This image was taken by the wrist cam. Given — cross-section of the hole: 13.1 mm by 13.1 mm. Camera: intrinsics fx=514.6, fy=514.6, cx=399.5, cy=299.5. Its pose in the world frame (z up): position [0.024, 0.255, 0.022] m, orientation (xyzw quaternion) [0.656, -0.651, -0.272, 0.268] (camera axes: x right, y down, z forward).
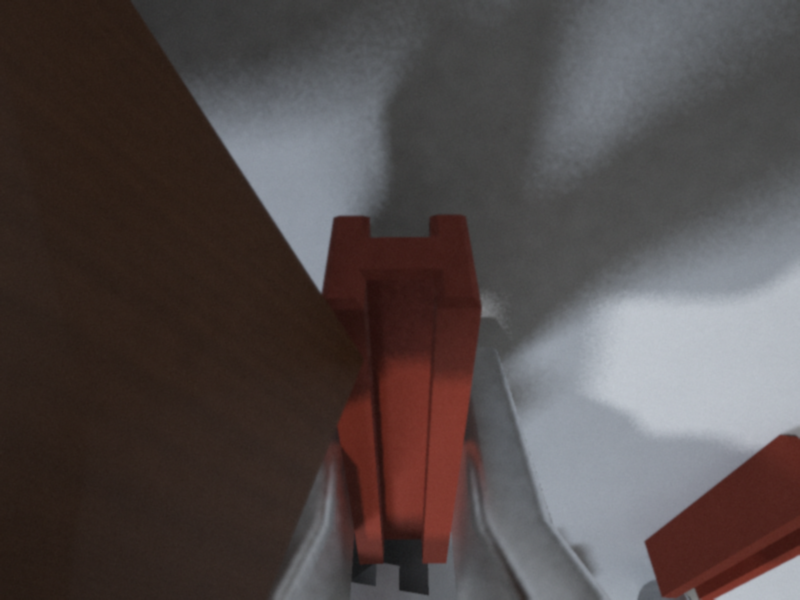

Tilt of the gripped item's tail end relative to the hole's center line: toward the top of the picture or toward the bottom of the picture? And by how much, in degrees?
Up, 19°
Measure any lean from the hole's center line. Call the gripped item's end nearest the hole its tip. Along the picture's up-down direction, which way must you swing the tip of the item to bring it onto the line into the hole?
Upward
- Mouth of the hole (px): (388, 539)
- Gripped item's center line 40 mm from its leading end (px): (400, 326)
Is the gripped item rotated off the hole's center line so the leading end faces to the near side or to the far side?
Far side
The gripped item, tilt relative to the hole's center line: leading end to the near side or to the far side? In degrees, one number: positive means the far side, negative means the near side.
21
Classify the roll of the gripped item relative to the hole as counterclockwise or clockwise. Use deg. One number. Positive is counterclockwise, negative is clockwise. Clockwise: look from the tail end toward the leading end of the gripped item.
0
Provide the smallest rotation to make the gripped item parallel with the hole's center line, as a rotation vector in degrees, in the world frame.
[-1, -2, -28]
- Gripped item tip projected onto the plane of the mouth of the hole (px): (388, 533)
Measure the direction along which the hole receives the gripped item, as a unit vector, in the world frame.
[-0.89, 0.46, 0.00]
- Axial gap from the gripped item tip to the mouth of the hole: 5 mm
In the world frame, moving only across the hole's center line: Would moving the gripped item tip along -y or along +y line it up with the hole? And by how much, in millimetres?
0 mm
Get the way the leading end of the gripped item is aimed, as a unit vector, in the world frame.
[-1.00, -0.01, 0.03]
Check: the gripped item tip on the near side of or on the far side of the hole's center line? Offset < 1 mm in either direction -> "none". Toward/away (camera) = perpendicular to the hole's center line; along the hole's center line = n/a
none
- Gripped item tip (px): (402, 522)
